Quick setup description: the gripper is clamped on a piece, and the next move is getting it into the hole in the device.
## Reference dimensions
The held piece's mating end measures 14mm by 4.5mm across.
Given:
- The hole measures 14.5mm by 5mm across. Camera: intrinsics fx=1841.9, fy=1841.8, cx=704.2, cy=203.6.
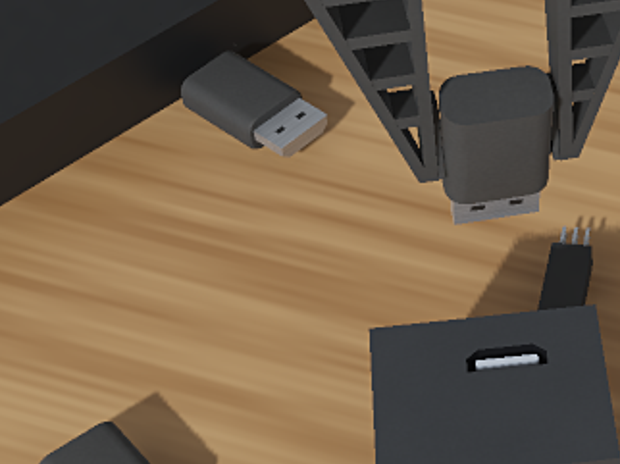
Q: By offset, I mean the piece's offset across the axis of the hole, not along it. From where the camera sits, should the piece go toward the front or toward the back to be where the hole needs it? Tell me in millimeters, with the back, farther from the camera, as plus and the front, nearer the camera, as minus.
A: +2.2 mm
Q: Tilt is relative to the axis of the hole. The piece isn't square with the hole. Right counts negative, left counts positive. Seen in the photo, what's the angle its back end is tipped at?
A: -3°
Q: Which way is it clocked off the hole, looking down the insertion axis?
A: Counterclockwise
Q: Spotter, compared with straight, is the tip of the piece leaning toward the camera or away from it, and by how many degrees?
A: Away from the camera, 12°
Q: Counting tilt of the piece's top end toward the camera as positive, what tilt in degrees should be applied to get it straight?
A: -12°
